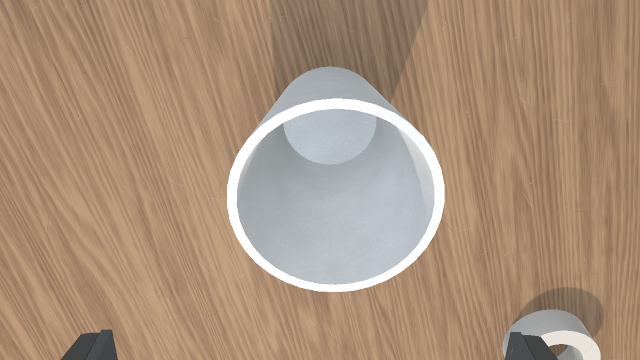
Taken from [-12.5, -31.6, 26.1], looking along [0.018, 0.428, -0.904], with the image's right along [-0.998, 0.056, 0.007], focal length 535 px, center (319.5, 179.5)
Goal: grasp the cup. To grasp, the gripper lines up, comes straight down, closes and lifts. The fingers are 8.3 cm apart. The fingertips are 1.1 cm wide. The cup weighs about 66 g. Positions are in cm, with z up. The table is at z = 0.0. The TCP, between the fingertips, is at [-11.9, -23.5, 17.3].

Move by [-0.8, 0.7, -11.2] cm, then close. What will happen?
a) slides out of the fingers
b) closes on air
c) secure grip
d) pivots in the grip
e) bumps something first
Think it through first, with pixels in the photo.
Open fingertips: [233, 164] and [436, 166]
Their height above the table: 6.1 cm
Way in: clear.
The fingers overlap it by 3.2 cm from their tips.
Width at the pads: 7.7 cm
Once gripped, the pads press on it head-on.
Weight: about 66 g
Center of mass: [331, 151], 0.2 cm horizontally from the middle of where it's gripped
The pads can hold that.
Answer: c

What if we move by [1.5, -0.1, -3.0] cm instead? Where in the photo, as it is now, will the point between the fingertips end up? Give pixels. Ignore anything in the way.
[256, 269]

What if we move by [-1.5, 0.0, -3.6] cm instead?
[366, 253]

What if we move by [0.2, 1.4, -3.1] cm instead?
[310, 309]

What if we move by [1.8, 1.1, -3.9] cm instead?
[252, 287]
